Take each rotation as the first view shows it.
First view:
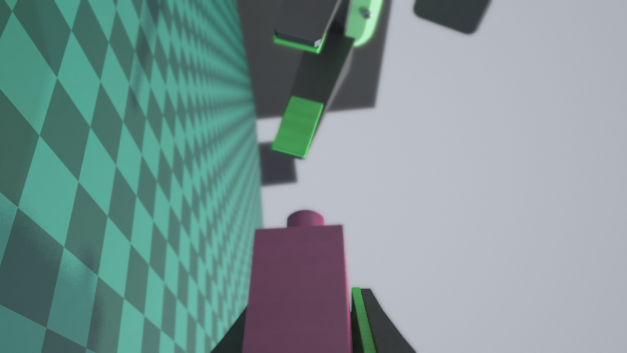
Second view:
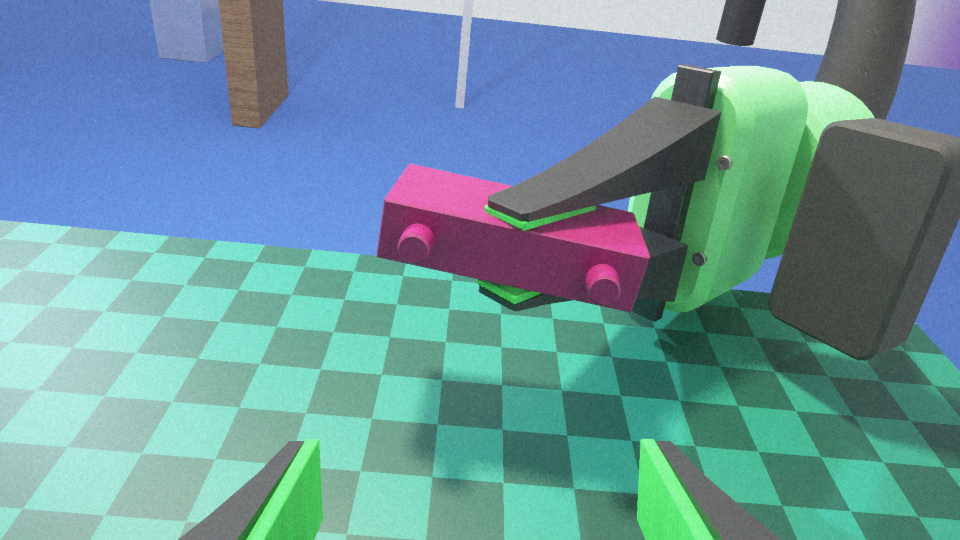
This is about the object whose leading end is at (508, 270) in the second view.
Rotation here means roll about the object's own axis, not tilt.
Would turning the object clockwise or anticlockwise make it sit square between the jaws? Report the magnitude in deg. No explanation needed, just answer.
6 deg clockwise
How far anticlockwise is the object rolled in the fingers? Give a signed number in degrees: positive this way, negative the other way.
6
